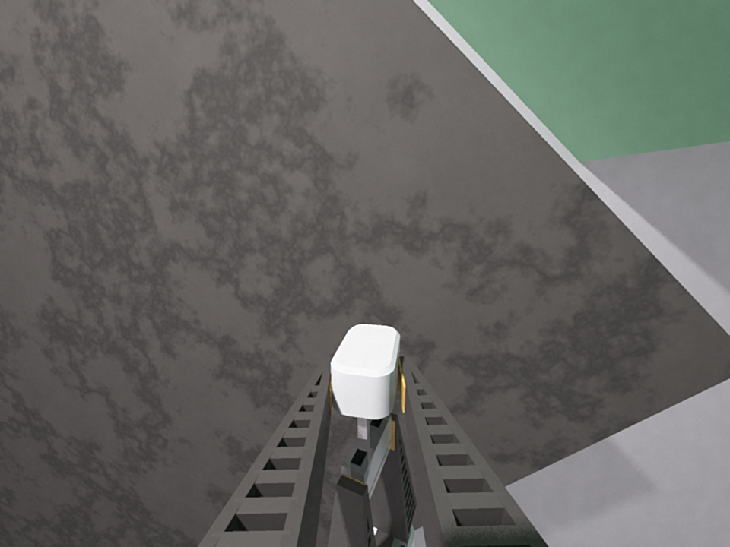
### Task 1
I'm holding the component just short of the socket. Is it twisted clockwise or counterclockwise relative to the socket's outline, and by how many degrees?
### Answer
Counterclockwise, 13 degrees.

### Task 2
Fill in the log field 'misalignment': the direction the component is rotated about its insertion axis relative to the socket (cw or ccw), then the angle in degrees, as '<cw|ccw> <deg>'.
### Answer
ccw 13

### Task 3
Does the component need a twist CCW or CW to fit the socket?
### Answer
It needs a 13° twist CW.

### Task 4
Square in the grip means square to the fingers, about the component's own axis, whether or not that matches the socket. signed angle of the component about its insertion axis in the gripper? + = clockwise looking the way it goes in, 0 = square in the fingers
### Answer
+11°

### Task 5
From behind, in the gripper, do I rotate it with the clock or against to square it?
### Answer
against

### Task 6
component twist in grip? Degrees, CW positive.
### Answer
+11°

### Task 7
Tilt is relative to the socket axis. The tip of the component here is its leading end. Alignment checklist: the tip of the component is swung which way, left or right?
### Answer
left

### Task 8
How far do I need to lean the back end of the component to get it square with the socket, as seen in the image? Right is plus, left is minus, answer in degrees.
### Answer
-2°

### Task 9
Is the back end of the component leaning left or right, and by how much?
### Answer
Right, 2°

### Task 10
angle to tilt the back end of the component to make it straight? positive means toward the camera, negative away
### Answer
+5°

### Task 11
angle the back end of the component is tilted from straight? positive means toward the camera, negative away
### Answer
-5°
